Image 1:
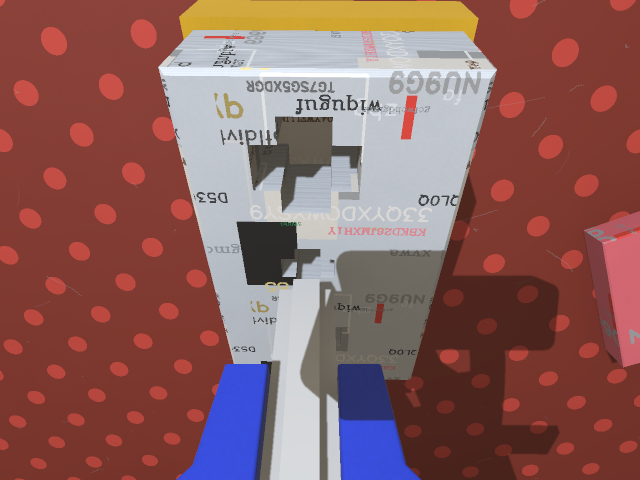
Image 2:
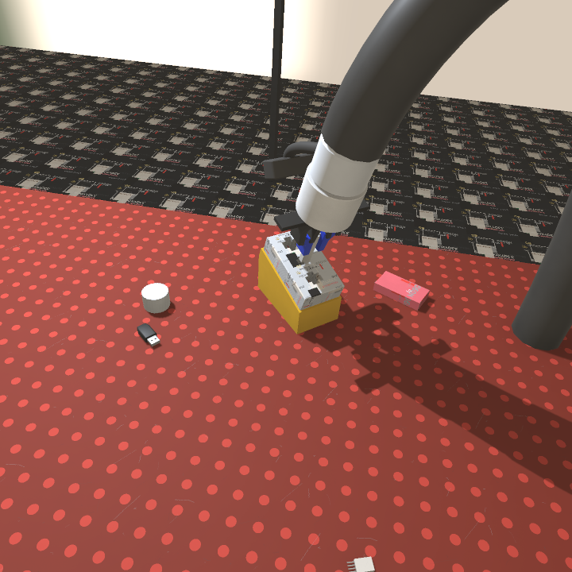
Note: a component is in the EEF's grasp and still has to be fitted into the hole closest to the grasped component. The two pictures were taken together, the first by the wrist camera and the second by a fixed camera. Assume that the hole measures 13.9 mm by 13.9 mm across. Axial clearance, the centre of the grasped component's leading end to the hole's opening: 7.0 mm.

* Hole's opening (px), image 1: [308, 268]
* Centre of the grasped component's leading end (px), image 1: [307, 298]
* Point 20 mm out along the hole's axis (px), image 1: [303, 331]
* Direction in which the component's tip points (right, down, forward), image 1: [0.00, -0.64, 0.77]
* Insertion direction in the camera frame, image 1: [0.02, -0.66, 0.75]
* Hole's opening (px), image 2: [301, 260]
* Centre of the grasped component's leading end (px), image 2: [304, 259]
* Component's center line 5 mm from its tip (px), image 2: [305, 256]
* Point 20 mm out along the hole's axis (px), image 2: [305, 250]
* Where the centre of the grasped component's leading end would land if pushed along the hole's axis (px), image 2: [303, 262]
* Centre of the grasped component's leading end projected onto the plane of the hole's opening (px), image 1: [308, 278]
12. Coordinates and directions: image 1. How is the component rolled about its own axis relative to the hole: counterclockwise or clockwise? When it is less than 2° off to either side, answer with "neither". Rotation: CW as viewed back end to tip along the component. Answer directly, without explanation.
neither
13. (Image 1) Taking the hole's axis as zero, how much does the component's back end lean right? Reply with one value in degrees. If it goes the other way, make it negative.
1
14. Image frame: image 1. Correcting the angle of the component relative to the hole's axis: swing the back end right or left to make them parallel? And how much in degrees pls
Left, 1°
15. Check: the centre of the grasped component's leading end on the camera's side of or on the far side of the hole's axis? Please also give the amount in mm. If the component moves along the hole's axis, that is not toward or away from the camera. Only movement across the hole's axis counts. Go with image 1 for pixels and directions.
Far side, 4 mm
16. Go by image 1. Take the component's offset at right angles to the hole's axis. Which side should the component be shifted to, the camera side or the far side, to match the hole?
The camera side, 4 mm.
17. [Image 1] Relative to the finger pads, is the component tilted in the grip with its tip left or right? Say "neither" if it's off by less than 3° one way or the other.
neither
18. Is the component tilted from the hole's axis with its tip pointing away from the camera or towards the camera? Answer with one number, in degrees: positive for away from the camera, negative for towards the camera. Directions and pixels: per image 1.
2
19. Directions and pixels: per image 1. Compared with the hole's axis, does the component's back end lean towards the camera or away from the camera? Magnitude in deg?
Towards, 2°
